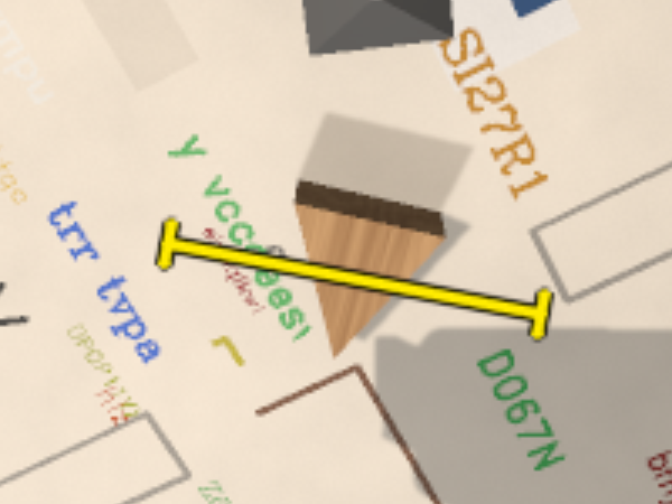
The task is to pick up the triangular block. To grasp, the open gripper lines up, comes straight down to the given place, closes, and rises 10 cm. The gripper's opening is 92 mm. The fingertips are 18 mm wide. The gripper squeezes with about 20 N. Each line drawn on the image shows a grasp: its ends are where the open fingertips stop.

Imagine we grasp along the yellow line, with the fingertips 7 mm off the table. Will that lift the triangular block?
Yes.
